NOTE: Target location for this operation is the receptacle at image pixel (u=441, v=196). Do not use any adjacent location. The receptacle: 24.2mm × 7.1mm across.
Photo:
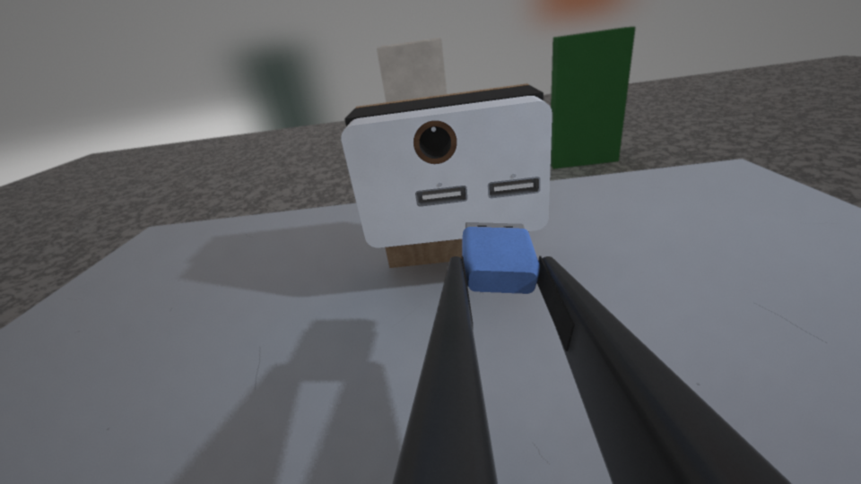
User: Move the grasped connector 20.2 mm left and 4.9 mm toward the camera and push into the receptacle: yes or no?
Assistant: No. Swing the grasped connector's tail end 4° right, pivoting on its tip. Turn it 7° counterclockwise, as seen from its tail end. Then make that move, and guide it straight in.

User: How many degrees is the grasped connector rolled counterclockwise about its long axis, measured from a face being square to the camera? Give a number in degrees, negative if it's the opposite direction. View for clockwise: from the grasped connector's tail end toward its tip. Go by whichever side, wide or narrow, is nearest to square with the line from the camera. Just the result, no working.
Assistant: -13

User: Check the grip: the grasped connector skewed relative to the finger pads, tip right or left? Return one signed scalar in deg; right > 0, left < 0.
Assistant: 4

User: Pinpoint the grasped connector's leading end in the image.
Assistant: (493, 230)

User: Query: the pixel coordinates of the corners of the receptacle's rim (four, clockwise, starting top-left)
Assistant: (416, 192), (465, 186), (466, 199), (418, 205)

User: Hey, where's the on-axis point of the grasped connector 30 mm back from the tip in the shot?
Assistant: (500, 270)

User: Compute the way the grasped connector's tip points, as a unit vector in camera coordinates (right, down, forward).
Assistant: [0.07, -0.50, 0.86]

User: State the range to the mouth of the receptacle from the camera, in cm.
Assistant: 18.8 cm

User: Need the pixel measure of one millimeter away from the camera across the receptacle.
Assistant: 1.9

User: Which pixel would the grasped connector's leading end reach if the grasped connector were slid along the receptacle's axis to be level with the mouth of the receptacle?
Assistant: (483, 196)

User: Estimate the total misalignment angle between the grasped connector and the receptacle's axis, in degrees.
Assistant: 4°
